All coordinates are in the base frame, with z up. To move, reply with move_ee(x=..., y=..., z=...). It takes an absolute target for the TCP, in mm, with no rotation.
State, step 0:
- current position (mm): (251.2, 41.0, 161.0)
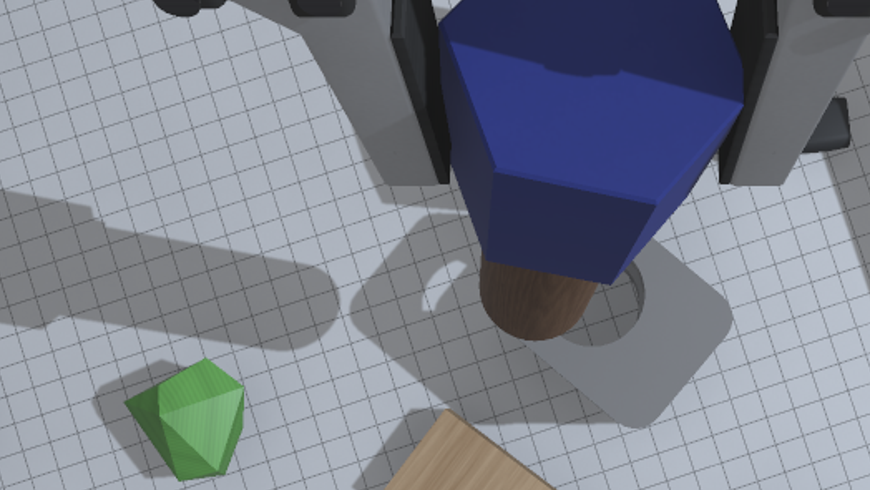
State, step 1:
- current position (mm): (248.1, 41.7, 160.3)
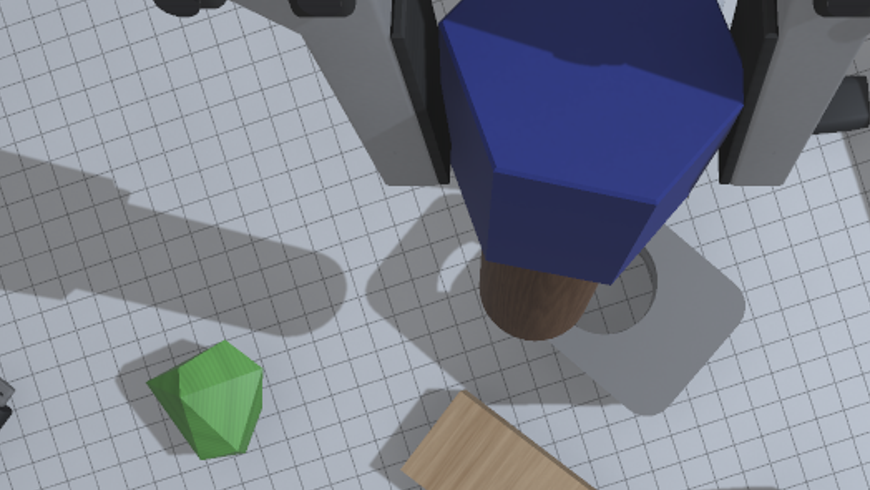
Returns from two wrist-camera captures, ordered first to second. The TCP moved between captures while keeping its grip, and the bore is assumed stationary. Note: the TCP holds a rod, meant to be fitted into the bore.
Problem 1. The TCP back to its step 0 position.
move_ee(x=251.2, y=41.0, z=161.0)
